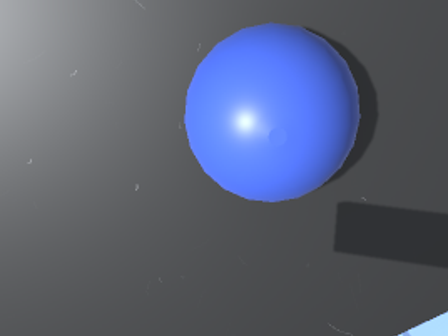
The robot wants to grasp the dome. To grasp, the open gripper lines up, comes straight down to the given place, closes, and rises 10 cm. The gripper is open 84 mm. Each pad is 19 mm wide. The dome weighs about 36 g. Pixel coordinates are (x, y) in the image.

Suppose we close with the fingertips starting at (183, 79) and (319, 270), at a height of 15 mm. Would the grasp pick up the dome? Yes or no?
No
